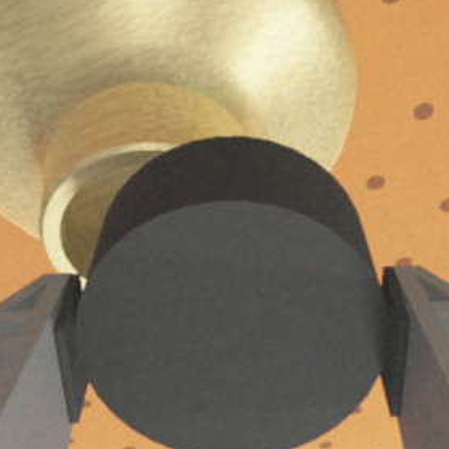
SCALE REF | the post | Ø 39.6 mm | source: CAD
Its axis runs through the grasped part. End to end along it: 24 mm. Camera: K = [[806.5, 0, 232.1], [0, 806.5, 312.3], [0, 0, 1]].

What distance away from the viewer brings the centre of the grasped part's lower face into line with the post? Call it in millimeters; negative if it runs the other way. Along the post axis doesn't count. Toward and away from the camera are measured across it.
0
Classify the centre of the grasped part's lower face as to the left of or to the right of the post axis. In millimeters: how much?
Right, 14 mm
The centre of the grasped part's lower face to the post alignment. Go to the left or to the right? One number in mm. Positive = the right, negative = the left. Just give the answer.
-14
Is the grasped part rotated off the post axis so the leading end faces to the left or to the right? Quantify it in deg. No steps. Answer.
Right, 4°
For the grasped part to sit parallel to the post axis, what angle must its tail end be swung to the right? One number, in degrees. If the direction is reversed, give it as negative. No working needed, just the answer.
4
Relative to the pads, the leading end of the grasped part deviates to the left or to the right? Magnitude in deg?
0°
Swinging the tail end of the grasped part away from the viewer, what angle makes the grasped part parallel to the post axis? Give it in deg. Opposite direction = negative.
15
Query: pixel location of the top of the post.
(152, 237)
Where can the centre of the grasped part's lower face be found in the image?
(232, 262)
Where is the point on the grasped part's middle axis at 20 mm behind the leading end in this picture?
(232, 327)
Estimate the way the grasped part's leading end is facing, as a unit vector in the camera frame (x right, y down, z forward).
[0.00, -0.54, 0.84]
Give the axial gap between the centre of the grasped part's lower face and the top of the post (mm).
7 mm
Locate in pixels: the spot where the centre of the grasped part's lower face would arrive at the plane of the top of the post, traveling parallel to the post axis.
(229, 234)
